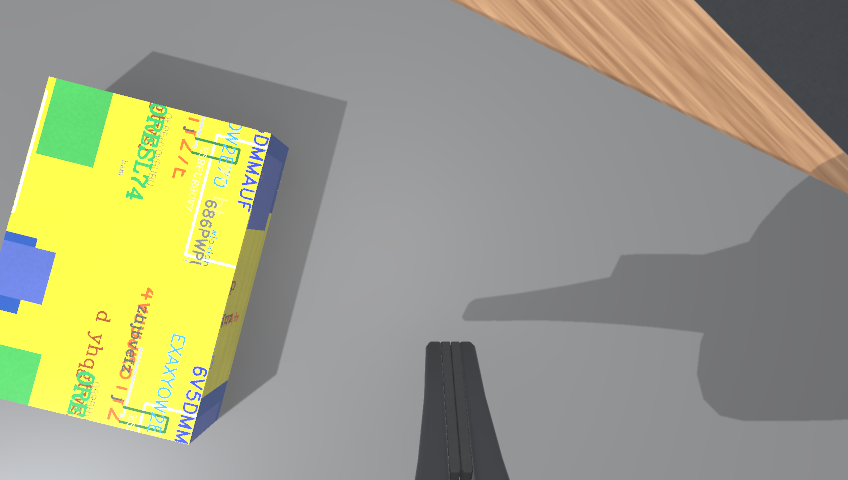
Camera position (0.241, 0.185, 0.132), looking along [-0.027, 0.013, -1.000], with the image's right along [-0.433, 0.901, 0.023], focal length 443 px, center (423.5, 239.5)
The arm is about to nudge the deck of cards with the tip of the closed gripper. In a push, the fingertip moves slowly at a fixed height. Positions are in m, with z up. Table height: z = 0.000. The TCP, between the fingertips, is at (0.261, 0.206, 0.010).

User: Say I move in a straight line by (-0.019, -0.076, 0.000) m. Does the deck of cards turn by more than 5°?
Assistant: Yes.
